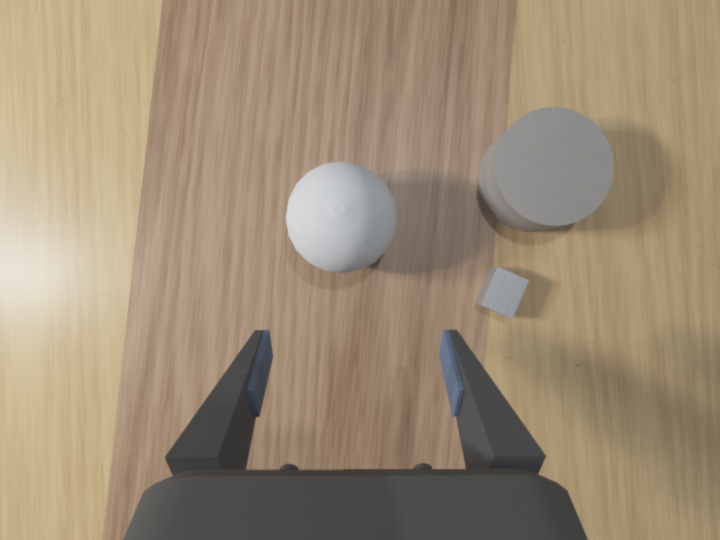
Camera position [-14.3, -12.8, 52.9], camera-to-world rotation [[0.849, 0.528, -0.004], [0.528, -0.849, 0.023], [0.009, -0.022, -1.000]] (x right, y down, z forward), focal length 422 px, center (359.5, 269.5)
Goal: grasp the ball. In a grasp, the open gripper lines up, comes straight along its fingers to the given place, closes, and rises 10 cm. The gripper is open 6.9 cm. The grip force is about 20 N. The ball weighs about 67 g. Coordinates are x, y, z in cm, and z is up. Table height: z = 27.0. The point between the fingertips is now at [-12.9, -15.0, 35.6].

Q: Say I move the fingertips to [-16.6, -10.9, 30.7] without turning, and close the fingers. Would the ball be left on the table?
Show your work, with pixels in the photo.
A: Open fingertips: [272, 224] and [403, 225]
Their height above the table: 3.7 cm
Way in: clear.
The fingers overlap it by 2.1 cm from their tips.
Width at the pads: 5.5 cm
Once gripped, the pads press on it about 15° from head-on.
Weight: about 67 g
Center of mass: [341, 218]
The pads can hold that.
Answer: No
